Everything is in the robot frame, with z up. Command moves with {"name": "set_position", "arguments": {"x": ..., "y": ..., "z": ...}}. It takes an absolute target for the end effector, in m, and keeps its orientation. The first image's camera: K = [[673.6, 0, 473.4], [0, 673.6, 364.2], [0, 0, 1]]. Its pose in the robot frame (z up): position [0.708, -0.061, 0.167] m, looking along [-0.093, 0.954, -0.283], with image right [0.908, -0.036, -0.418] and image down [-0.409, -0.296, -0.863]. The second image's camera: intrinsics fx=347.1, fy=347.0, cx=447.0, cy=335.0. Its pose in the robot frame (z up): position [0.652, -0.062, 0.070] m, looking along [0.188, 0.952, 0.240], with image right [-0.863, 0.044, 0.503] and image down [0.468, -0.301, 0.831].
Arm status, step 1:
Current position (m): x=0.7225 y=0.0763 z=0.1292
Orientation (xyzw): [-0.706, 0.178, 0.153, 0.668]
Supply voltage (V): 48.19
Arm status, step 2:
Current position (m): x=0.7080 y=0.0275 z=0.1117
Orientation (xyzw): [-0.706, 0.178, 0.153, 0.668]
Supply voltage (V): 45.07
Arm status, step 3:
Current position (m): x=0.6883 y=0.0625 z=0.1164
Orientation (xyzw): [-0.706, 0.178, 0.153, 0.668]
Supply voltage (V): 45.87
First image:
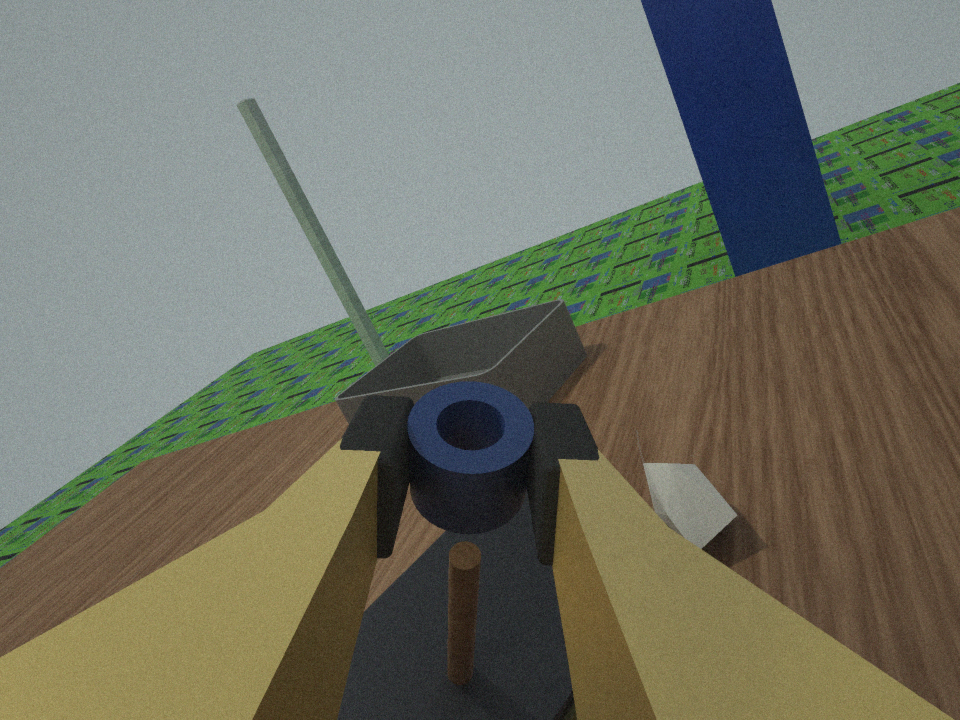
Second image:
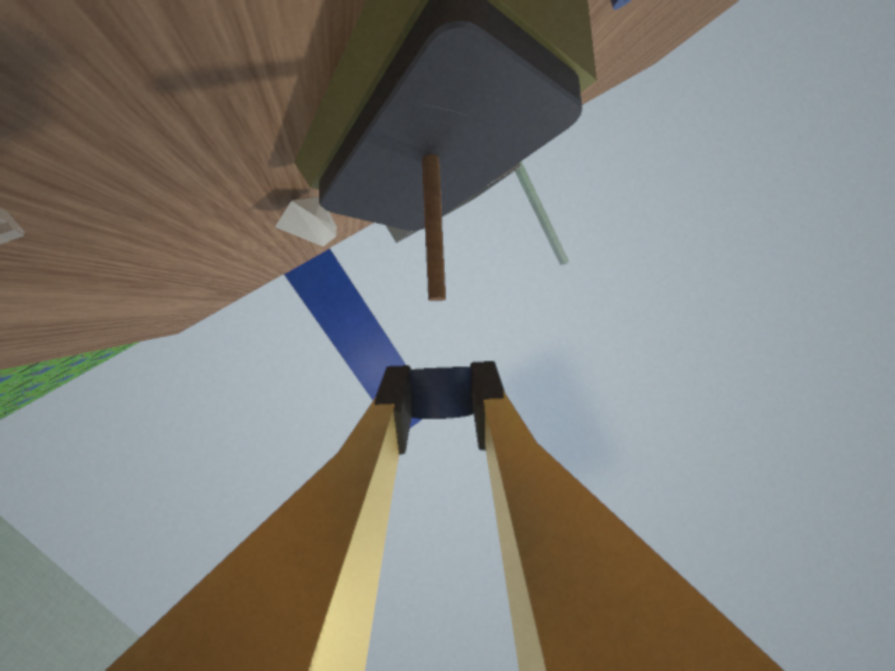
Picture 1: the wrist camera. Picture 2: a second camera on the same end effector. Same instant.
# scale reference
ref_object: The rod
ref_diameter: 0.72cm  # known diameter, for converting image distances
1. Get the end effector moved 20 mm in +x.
{"name": "set_position", "arguments": {"x": 0.7083, "y": 0.0625, "z": 0.1164}}
